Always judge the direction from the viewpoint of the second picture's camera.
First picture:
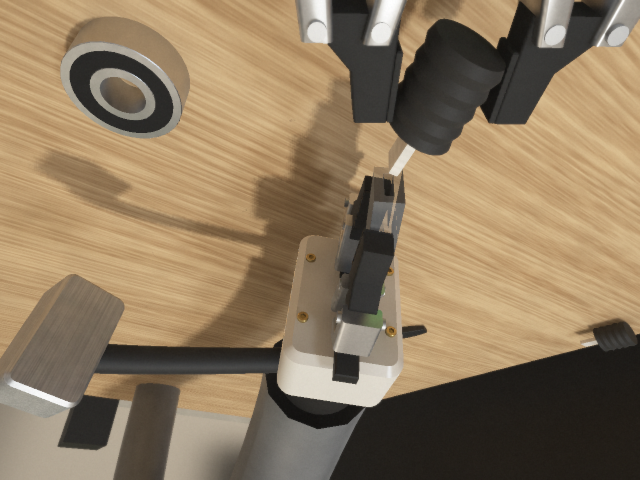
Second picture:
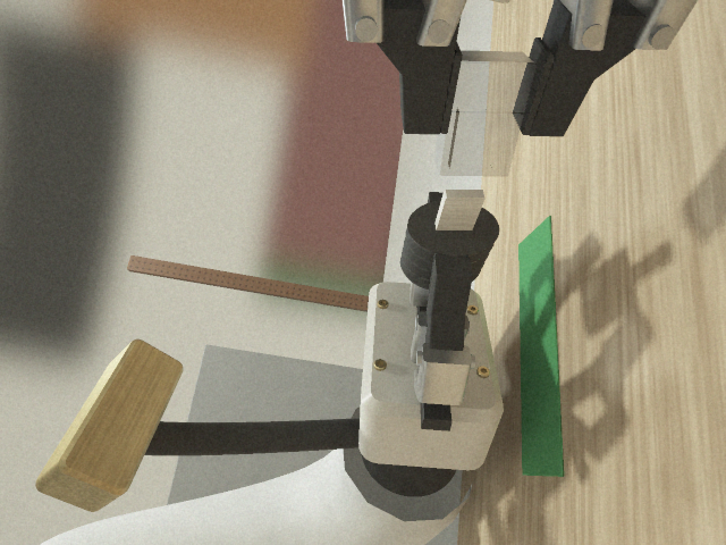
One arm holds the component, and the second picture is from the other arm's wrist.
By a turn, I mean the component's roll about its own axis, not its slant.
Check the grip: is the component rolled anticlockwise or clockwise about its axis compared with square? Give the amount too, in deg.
7° anticlockwise
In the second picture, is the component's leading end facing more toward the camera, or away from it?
toward
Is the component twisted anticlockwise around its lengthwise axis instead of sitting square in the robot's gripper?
yes
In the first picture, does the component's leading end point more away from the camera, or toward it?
away
